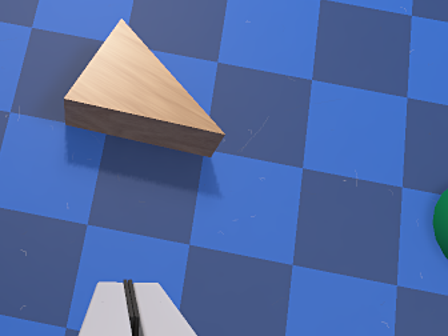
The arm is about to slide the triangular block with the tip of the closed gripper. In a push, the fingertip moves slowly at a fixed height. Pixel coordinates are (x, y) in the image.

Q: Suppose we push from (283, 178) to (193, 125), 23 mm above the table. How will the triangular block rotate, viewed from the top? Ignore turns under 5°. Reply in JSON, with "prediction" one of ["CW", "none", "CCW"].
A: {"prediction": "none"}
